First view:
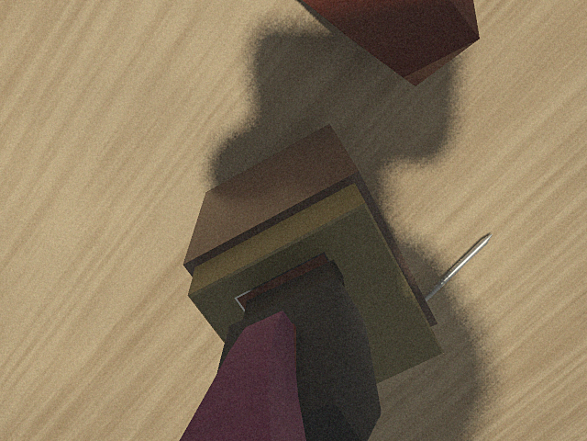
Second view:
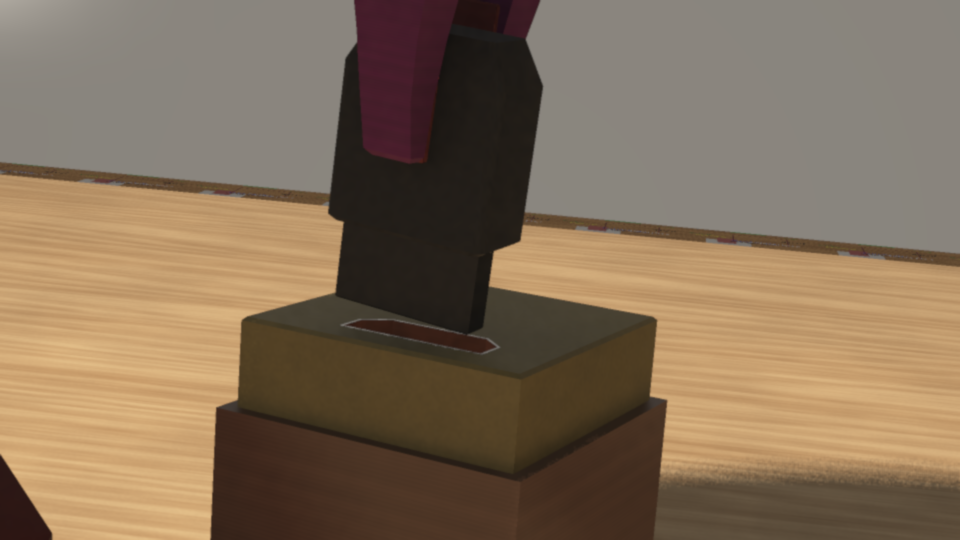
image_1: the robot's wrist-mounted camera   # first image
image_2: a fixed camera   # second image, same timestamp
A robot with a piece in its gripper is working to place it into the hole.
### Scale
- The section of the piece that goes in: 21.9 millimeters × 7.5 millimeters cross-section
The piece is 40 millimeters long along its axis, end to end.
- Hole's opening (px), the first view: (287, 289)
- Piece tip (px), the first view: (297, 292)
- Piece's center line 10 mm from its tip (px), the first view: (296, 319)
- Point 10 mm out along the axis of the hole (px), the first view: (290, 315)
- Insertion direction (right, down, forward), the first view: [-0.07, -0.39, 0.92]
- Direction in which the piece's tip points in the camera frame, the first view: [0.02, -0.40, 0.92]
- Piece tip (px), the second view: (413, 310)
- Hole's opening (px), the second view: (425, 334)
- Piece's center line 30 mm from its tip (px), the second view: (440, 103)
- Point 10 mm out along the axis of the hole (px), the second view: (429, 265)
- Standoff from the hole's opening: 3.1 mm
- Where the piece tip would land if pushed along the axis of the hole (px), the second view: (411, 331)
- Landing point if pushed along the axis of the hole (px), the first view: (296, 285)
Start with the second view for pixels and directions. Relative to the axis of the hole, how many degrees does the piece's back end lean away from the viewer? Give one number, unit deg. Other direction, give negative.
-4
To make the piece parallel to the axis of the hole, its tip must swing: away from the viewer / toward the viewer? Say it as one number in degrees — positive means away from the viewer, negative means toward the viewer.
-4
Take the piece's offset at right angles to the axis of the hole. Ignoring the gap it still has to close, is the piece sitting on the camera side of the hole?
No
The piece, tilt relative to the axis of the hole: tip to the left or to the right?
Left
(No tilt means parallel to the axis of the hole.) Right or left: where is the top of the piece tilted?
right
